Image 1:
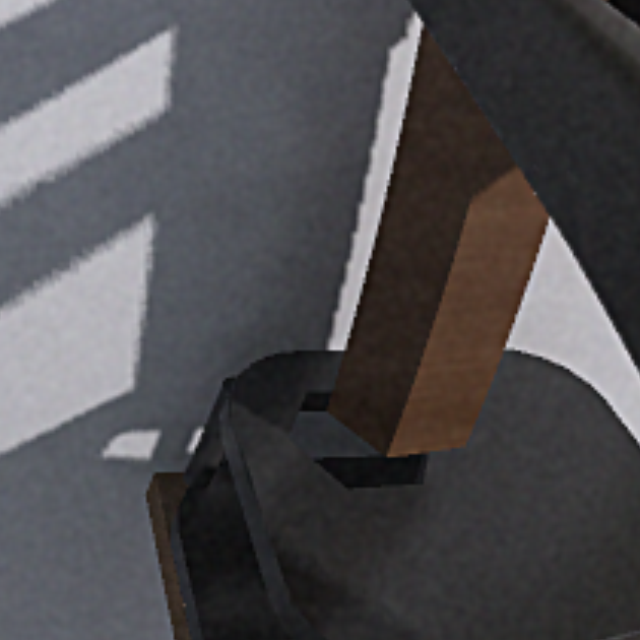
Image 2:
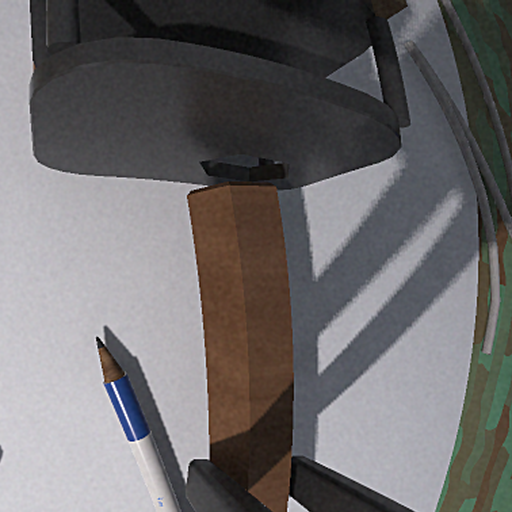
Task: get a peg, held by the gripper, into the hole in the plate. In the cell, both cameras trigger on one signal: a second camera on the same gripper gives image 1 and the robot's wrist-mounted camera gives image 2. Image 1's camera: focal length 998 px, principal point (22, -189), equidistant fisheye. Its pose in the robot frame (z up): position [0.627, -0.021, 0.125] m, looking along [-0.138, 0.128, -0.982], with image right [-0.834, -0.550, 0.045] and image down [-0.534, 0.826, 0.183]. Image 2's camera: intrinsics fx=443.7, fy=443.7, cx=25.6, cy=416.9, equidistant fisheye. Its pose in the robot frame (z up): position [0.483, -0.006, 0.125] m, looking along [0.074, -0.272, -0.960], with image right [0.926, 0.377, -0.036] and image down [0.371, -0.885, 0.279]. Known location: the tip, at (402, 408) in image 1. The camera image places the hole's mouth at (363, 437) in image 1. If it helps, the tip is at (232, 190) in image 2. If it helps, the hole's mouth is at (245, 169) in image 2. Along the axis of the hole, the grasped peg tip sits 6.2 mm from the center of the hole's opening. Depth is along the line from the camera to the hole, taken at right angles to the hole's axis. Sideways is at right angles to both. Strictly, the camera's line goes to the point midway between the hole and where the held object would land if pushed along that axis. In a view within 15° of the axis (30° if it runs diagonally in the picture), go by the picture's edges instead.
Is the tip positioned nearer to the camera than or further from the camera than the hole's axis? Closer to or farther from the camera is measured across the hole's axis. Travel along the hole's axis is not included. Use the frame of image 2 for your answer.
Nearer
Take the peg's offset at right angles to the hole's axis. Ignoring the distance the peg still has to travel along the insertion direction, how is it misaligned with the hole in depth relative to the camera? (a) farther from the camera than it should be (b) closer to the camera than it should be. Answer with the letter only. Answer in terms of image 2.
b
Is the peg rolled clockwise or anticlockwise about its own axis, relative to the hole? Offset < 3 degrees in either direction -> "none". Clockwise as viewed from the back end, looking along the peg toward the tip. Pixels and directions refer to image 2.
none
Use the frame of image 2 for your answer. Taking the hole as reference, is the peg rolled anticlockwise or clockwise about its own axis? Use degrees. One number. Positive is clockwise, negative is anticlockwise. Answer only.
2
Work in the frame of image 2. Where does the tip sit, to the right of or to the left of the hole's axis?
Left
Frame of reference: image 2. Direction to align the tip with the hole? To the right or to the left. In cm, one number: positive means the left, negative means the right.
-0.37
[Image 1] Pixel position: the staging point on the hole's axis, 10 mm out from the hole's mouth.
(386, 390)
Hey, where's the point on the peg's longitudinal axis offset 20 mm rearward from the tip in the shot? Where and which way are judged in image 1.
(435, 309)
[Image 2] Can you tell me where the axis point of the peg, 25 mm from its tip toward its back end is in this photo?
(245, 290)
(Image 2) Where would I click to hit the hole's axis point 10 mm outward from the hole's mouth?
(247, 207)
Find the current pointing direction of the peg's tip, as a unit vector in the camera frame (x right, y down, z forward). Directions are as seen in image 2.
[-0.14, -0.96, -0.26]
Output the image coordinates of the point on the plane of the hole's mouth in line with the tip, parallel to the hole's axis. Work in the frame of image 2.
(231, 166)
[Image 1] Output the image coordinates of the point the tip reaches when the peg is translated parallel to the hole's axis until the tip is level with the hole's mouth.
(387, 437)
